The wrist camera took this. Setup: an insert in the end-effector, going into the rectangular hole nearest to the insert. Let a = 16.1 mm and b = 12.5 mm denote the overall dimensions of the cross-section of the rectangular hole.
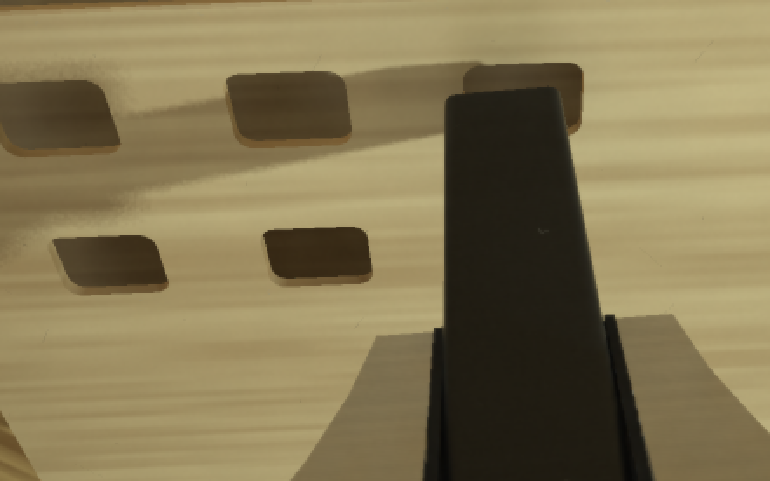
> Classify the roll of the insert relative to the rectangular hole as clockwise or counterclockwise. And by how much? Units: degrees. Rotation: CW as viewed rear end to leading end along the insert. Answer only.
3 degrees counterclockwise
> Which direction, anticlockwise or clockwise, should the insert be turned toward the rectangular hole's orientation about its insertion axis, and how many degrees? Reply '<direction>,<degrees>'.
clockwise,3
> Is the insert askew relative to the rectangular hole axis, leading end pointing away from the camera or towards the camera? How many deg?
2 degrees towards
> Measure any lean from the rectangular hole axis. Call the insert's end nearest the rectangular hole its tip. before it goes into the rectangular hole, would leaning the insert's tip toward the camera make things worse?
yes
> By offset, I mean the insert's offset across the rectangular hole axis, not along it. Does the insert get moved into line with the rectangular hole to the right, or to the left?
right
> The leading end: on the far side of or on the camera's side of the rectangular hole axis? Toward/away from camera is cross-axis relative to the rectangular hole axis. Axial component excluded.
Camera's side
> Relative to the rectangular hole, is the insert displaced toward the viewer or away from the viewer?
Toward the viewer
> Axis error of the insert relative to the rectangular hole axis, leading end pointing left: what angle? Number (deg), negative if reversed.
1
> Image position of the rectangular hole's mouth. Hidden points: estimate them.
(523, 102)
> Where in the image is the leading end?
(504, 124)
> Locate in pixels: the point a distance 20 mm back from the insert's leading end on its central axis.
(515, 246)
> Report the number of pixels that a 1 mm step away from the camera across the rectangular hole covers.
5.9
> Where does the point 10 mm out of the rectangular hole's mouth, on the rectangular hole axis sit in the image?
(528, 149)
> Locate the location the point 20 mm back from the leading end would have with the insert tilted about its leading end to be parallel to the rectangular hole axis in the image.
(513, 241)
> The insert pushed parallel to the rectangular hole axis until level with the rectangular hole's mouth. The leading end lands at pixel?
(501, 87)
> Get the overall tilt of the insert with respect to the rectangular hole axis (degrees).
2
